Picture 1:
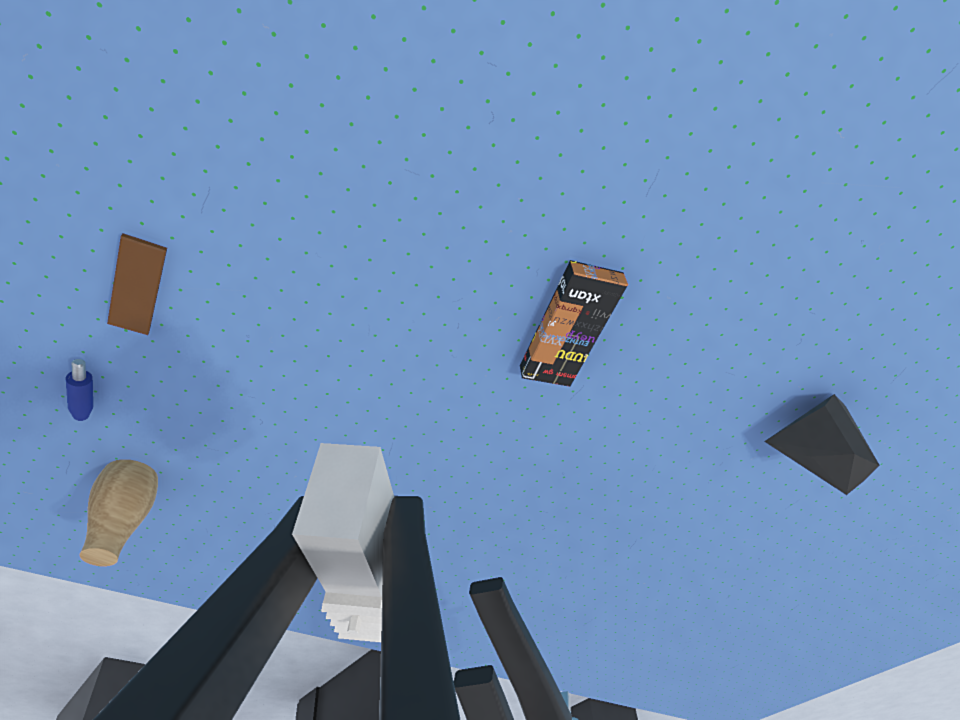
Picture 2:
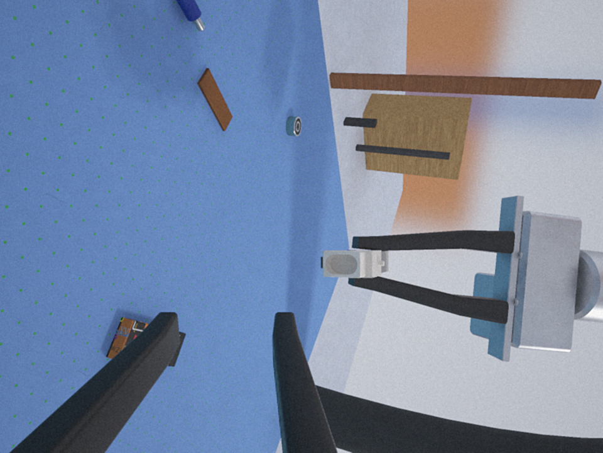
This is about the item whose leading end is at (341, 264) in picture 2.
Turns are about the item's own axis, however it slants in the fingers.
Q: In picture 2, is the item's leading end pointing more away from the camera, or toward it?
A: Toward
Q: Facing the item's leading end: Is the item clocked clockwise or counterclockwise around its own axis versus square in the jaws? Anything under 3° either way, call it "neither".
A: Counterclockwise
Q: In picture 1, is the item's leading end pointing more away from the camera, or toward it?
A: Away
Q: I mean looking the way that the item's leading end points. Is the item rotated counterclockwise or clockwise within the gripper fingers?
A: Clockwise
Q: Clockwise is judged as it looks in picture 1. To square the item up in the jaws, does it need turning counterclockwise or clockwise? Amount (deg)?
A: Counterclockwise, 6°
